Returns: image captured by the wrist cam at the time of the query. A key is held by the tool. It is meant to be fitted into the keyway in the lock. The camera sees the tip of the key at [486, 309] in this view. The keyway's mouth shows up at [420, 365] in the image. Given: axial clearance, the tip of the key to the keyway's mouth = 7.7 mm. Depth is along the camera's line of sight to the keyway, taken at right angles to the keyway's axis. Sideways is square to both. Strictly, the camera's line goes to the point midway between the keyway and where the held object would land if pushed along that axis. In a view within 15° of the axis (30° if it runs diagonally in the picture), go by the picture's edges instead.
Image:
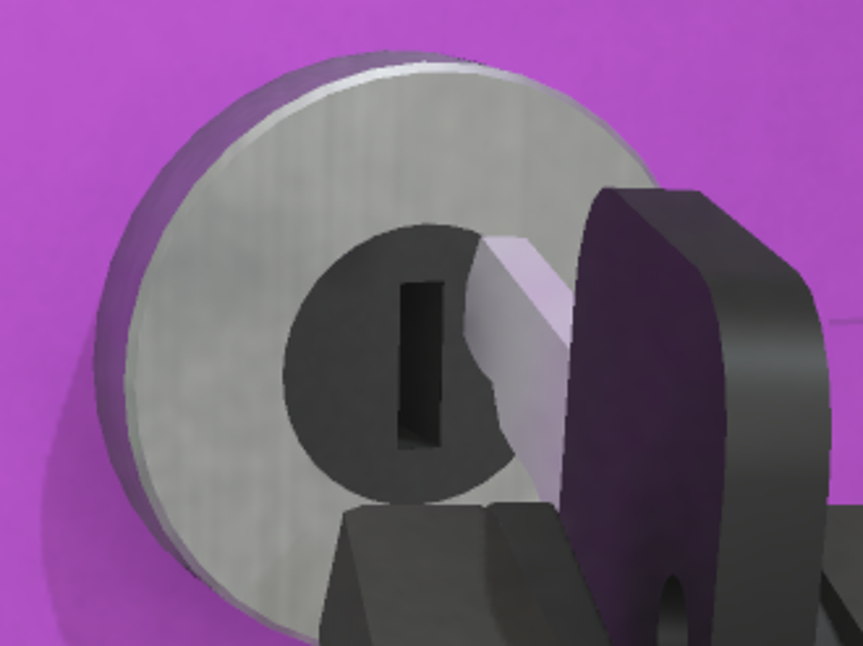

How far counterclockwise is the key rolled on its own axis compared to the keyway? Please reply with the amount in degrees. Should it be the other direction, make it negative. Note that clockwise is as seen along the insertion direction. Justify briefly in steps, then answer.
Across its tip, its midline runs from [465, 308] to [508, 310]
Matched to the keyway, that would run from [465, 309] to [508, 309]
So it's rolled about 2° clockwise
Answer: -2
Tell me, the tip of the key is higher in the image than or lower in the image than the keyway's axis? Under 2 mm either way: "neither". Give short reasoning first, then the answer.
Tip at [486, 309], keyway at [420, 365]
Gap along the axis ≈ 7.7 mm
Pushed straight in, it lands at [414, 277]
Its miss has a component of 77.2 px up in the image
Scale that way ≈ 20.66 px/mm
Offset = 77.2 / 20.66 = 3.7 mm
Answer: higher
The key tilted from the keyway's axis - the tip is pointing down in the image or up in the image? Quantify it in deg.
up, 9 degrees
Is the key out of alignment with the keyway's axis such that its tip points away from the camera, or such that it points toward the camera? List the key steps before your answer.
Tip at [486, 309]
30 mm back along its center line: [619, 496]
If it were straight, that would be at [862, 475]
The difference has a component of 184.5 px toward the camera
At about 24.73 px/mm, that's 184.5 / 24.73 = 7.5 mm
Its rear end leans asin(7.5 / 30) = 14° that way, so its tip points away from the camera
Answer: away
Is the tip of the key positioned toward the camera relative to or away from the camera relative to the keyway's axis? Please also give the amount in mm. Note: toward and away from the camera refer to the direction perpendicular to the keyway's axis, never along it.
toward, 2.3 mm
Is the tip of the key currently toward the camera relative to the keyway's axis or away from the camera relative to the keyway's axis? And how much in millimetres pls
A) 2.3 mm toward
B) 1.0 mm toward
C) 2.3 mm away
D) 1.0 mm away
A
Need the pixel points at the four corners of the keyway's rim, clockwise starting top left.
[400, 283], [443, 280], [439, 447], [396, 450]
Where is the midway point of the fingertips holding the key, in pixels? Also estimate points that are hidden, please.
[611, 548]
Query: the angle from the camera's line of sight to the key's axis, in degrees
16 degrees
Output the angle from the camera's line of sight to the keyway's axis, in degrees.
28 degrees
